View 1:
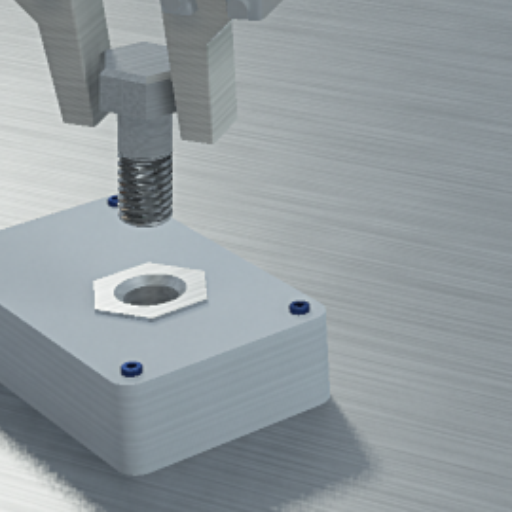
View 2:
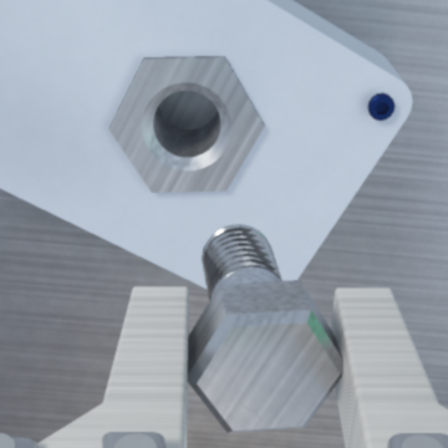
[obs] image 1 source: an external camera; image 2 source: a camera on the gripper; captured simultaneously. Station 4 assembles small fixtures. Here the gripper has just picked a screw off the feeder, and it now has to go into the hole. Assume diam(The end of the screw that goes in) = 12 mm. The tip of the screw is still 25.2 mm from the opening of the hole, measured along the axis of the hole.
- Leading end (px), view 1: [145, 216]
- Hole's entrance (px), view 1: [150, 289]
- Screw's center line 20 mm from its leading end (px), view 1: [145, 131]
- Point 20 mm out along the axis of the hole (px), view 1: [143, 208]
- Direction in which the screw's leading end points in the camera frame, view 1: [-0.06, 0.92, 0.38]
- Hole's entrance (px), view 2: [186, 127]
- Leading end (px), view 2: [236, 255]
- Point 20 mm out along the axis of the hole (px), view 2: [184, 165]
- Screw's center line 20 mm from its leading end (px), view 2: [252, 315]
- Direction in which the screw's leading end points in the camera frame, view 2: [-0.09, -0.53, 0.84]
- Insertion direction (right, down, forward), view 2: [0.00, -0.53, 0.85]
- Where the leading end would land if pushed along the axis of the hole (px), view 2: [232, 198]
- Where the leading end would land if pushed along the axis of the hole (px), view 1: [153, 321]
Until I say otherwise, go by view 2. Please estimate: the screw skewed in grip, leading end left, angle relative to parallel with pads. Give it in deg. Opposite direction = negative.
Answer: 5
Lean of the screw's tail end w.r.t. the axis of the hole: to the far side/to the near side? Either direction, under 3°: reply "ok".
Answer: ok
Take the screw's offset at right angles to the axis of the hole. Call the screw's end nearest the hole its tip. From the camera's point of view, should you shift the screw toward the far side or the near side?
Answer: The near side
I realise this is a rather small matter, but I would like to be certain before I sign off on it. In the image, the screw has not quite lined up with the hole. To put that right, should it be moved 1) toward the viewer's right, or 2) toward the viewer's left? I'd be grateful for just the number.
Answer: 2
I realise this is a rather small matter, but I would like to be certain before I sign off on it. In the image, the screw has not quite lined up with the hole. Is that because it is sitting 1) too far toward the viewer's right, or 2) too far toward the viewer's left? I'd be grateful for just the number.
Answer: 1
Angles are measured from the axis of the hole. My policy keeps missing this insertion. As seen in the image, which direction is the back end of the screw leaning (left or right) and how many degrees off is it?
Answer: Right, 5 degrees
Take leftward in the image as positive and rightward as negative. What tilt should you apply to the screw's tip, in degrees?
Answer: -5°
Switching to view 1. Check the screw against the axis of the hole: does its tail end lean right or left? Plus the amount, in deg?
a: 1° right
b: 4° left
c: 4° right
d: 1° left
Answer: c
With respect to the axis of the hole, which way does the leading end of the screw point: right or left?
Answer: Left
